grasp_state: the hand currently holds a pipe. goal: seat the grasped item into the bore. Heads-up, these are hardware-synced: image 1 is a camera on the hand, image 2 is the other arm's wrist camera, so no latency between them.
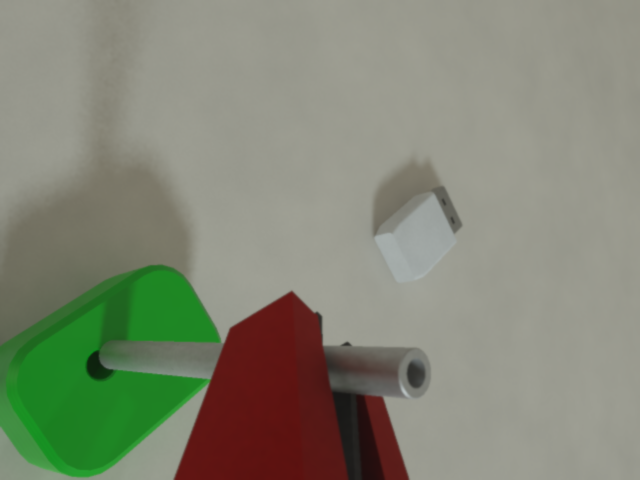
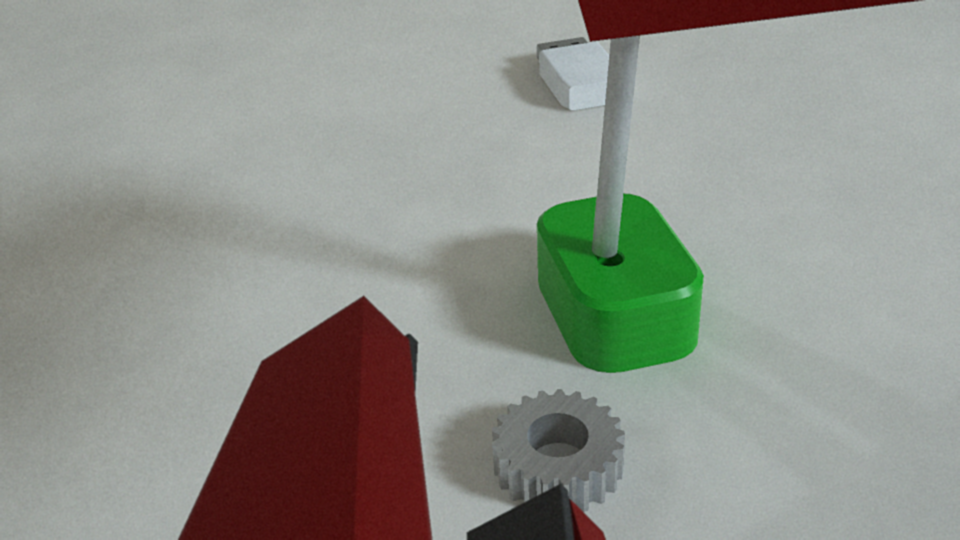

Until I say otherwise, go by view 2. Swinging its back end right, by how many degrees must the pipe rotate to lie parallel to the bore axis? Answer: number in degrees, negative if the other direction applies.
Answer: -4
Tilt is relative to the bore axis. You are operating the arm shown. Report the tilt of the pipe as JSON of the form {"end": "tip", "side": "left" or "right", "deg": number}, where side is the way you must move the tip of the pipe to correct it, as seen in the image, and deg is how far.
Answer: {"end": "tip", "side": "right", "deg": 4}
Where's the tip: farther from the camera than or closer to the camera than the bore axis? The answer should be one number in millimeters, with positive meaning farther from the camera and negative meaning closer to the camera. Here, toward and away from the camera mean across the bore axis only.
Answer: 3.0
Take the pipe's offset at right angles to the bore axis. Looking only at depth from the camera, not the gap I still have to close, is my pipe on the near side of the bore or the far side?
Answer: It's on the far side.
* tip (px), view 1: (112, 354)
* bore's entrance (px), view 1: (101, 364)
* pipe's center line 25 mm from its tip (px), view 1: (163, 357)
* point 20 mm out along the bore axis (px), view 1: (138, 362)
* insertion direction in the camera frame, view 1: [-0.66, 0.17, 0.73]
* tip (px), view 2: (604, 250)
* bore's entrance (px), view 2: (609, 257)
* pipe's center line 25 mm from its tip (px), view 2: (612, 172)
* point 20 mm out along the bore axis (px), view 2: (611, 195)
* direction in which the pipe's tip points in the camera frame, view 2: [-0.01, 0.81, 0.59]
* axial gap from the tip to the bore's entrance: 0.4 mm
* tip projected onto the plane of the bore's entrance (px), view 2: (604, 251)
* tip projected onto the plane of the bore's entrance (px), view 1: (112, 354)
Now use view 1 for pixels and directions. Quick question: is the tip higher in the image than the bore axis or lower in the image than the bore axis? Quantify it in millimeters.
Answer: 2.1 mm higher
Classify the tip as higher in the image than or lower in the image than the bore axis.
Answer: higher
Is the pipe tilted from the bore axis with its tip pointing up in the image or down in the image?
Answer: up
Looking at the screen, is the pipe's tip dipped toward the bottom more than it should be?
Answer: No
